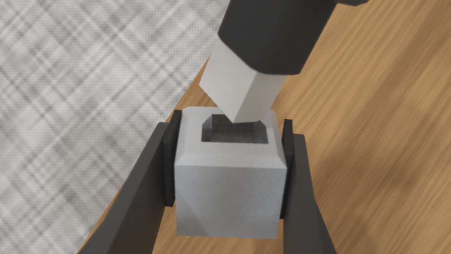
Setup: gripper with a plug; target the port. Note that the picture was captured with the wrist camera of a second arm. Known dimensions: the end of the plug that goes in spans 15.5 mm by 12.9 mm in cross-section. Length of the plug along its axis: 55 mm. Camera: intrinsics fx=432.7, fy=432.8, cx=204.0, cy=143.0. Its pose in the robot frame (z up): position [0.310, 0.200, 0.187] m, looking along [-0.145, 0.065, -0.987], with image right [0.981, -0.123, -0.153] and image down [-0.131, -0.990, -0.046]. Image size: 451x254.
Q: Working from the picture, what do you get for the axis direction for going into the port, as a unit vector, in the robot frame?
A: [-0.20, -0.78, -0.59]
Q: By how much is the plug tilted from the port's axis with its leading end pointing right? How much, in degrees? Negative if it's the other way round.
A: -19
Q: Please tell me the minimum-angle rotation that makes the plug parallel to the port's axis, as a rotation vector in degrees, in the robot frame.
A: [0, -11, 15]
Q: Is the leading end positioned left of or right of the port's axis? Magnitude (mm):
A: Left, 0.2 mm
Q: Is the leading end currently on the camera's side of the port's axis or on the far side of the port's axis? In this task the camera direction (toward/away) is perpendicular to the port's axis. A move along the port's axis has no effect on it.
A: Far side
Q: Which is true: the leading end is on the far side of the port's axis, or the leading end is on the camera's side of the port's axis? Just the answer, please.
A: Far side
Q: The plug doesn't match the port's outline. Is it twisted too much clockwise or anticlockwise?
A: clockwise
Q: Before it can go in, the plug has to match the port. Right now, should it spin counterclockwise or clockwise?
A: counterclockwise
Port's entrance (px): (234, 128)
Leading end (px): (235, 103)
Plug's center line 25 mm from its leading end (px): (278, 8)
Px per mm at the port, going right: 4.0
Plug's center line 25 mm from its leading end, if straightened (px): (241, 0)
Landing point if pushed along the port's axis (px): (233, 121)
